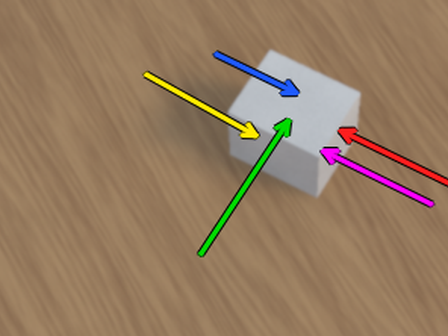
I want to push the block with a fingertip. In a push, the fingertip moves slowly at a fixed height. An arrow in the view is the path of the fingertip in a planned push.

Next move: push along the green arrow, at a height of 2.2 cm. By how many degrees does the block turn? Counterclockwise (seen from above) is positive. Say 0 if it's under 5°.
0
